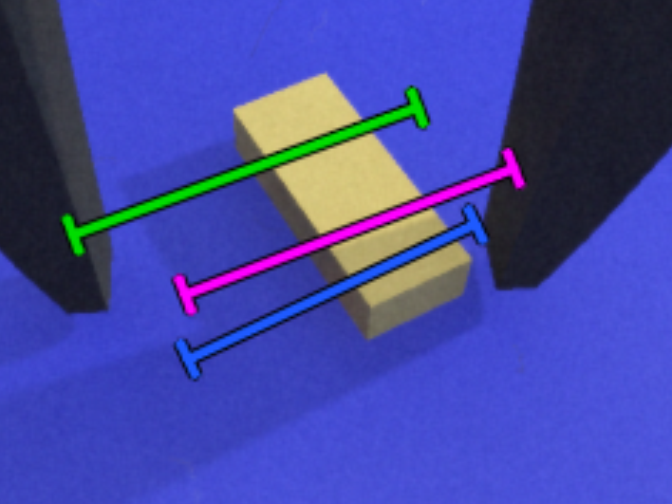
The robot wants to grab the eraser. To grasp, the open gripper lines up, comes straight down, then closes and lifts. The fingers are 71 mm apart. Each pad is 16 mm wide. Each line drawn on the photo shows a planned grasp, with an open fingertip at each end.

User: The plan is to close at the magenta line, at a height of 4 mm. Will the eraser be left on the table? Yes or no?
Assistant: No
